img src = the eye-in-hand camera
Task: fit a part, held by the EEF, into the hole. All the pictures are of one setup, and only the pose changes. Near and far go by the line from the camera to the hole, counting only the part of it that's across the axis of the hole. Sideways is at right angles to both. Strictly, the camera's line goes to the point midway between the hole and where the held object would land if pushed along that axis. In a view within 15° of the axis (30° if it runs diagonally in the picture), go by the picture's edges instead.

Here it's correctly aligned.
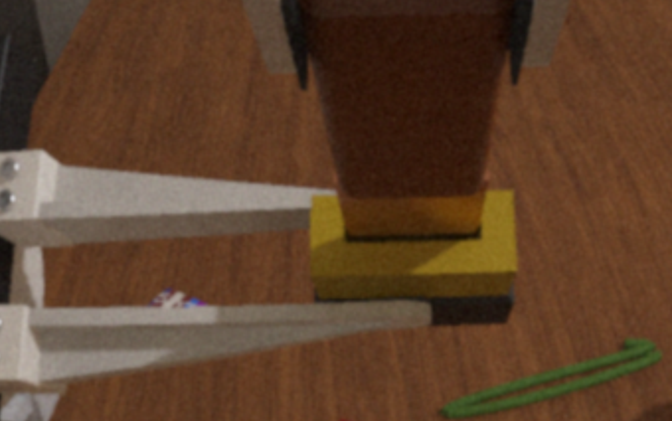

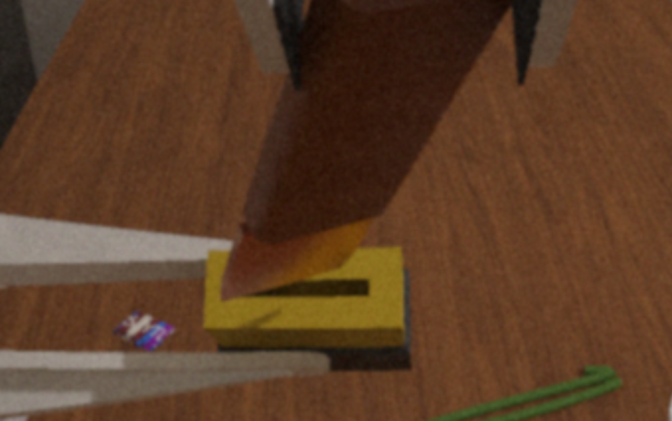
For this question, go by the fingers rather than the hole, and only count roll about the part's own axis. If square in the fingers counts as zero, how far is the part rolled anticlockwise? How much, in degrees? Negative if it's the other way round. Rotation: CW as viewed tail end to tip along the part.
23
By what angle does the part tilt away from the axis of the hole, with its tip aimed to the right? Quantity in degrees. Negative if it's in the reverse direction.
-19
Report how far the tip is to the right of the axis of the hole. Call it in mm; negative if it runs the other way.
-3.2
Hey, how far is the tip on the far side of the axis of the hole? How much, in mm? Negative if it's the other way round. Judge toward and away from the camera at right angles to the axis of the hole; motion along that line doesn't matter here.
-1.1
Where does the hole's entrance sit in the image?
x=302, y=288
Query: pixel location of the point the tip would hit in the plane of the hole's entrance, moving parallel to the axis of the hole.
x=290, y=300
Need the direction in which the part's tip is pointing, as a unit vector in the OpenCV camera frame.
[-0.28, 0.51, 0.81]

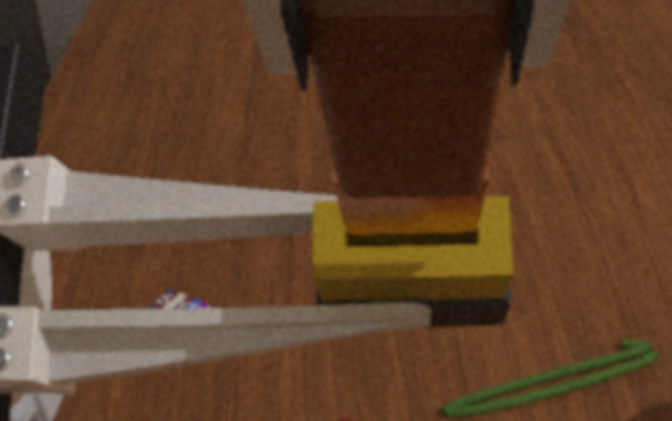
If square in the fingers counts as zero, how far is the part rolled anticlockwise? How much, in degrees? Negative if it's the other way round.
0
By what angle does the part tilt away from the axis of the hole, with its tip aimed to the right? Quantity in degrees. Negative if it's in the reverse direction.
0
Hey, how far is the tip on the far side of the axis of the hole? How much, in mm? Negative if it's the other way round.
-0.8
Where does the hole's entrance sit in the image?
x=411, y=237
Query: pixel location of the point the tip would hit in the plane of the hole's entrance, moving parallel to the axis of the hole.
x=412, y=241
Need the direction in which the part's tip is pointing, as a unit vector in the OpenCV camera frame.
[0.01, 0.40, 0.92]

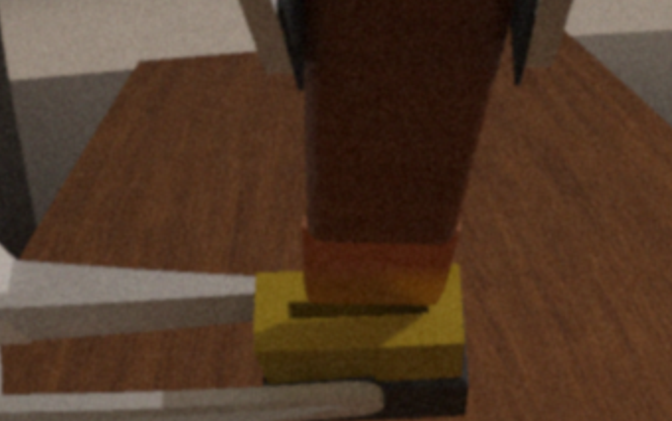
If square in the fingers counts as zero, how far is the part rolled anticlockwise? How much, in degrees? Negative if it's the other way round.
0
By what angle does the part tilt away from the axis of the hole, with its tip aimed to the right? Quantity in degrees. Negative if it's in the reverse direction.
-6
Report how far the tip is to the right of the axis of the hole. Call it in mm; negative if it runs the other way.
3.0
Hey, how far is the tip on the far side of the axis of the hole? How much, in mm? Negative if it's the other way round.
-0.6
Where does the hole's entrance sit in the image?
x=357, y=307
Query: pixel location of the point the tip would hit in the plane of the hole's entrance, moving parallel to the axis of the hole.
x=373, y=308
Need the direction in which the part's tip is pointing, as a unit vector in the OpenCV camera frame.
[-0.07, 0.56, 0.82]

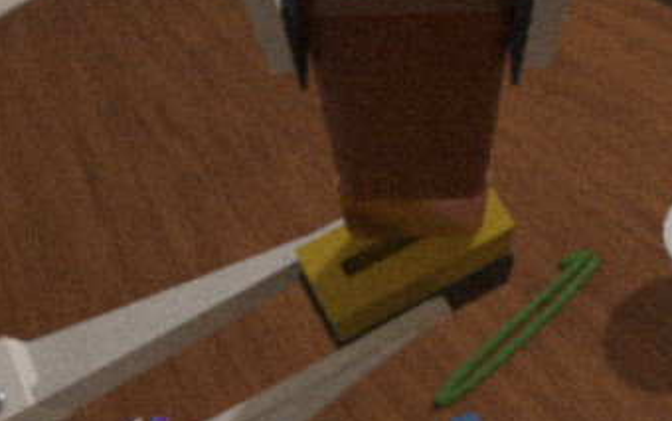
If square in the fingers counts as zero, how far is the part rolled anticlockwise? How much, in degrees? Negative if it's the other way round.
0
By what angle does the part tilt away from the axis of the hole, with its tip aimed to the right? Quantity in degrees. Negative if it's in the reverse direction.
0
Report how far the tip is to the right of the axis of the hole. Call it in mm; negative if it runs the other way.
1.9
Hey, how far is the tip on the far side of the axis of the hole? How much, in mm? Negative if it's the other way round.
0.4
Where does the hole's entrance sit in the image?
x=404, y=237
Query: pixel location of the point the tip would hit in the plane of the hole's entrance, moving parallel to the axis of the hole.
x=414, y=235
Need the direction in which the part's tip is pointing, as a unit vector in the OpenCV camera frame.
[0.02, 0.41, 0.91]

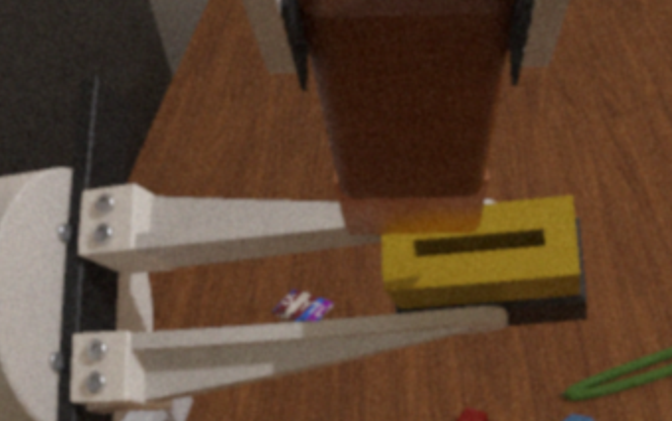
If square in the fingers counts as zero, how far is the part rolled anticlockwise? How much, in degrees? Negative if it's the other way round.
0
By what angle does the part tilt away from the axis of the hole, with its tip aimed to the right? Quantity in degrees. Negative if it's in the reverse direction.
-9
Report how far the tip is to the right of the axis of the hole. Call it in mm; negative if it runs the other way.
-10.7
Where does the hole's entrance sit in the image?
x=478, y=243
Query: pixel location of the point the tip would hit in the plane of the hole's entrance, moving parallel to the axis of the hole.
x=421, y=246
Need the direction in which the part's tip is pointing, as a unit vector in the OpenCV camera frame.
[0.02, 0.40, 0.92]

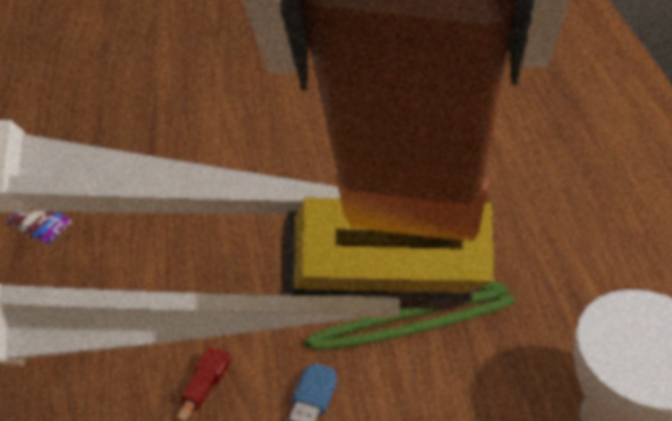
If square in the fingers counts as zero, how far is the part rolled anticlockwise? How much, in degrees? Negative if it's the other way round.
-8
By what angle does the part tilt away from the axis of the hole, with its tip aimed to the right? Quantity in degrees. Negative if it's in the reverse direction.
12
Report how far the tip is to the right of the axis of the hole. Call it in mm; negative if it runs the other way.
-0.1
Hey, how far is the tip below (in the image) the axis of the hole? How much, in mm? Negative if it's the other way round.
0.8
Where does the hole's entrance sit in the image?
x=400, y=239
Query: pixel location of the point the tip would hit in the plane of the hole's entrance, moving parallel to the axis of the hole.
x=399, y=243
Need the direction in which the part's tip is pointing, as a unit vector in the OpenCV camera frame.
[0.02, 0.40, 0.92]

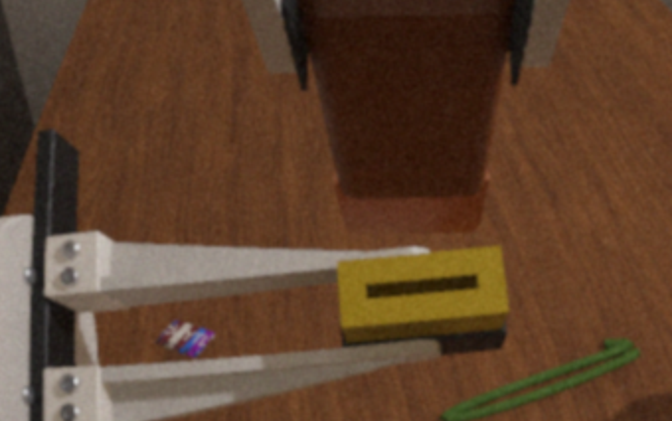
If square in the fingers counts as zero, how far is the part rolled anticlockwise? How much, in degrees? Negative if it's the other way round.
0
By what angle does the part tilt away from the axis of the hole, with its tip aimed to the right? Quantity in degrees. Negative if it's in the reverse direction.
0
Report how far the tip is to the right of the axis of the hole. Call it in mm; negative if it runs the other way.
-2.1
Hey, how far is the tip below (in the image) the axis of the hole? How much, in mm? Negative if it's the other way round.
0.5
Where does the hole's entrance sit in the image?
x=422, y=286
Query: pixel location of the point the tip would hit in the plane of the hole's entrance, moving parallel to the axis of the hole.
x=413, y=288
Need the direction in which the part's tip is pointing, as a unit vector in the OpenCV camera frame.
[0.02, 0.40, 0.92]
